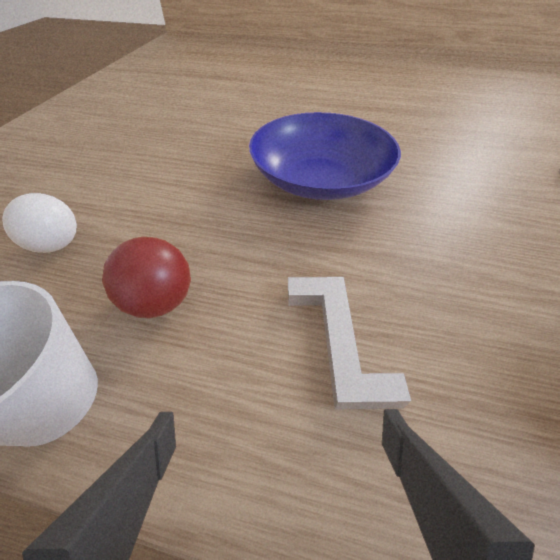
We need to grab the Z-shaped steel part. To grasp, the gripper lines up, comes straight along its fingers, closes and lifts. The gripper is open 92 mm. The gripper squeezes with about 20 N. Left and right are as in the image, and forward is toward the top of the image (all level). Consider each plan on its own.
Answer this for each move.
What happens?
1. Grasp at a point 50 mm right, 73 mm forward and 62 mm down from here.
It's held firmly, and lifts cleanly.
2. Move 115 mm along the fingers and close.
A finger hits the Z-shaped steel part on the way in.
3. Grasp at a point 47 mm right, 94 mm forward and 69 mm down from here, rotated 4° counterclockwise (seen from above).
It's held firmly, and lifts cleanly.
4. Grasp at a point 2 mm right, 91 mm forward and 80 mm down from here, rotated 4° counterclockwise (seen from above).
A finger hits the Z-shaped steel part on the way in.
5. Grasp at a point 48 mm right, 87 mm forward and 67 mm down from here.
It's held firmly, and lifts cleanly.
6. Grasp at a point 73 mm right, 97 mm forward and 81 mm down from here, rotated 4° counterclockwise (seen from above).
A finger hits the table on the way in.
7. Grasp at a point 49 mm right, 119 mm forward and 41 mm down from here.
The fingers miss it, and close on air.
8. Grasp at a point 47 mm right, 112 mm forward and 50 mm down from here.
The fingers miss it, and close on air.
